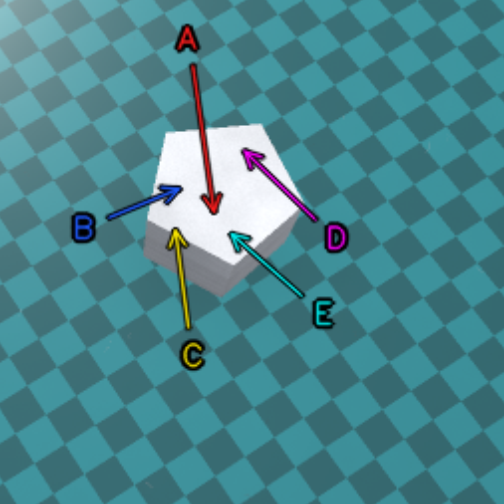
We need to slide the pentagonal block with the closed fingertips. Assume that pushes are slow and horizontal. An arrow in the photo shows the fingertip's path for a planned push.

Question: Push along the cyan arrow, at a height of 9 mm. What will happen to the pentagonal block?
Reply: It slides along with almost no turn.
